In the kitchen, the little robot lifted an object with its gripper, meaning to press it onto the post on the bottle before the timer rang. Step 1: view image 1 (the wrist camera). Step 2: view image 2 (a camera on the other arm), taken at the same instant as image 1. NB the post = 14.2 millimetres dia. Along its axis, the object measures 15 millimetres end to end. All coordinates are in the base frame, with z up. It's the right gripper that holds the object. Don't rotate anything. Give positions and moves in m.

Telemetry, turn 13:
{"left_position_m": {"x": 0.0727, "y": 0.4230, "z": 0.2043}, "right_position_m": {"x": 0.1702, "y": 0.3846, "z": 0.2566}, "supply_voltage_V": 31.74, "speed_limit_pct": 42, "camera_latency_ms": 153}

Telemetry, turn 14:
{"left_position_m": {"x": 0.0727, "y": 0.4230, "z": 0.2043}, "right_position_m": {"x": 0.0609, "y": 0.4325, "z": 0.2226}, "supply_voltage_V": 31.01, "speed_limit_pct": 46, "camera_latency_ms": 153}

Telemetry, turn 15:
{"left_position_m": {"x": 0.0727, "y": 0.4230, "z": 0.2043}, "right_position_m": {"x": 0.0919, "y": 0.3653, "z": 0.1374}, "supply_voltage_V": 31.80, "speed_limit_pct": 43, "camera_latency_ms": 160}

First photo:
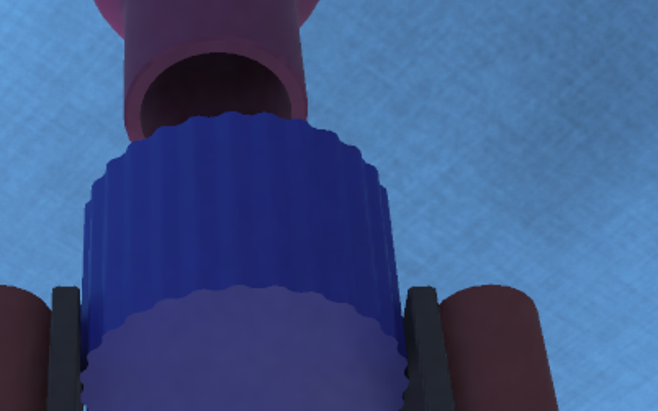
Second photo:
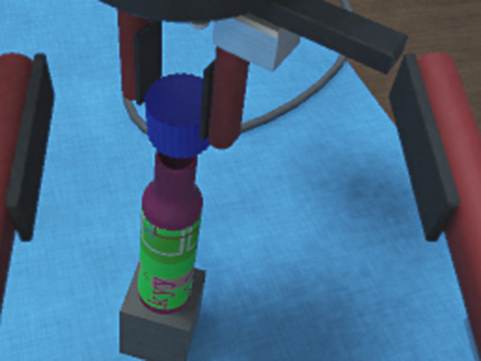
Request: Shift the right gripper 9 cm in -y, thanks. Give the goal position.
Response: {"x": 0.0919, "y": 0.2753, "z": 0.1374}
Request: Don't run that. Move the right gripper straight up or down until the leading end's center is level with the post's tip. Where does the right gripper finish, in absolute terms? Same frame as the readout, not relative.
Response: {"x": 0.0919, "y": 0.3653, "z": 0.1248}
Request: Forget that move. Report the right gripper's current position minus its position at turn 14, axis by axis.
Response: {"x": 0.0310, "y": -0.0672, "z": -0.0852}
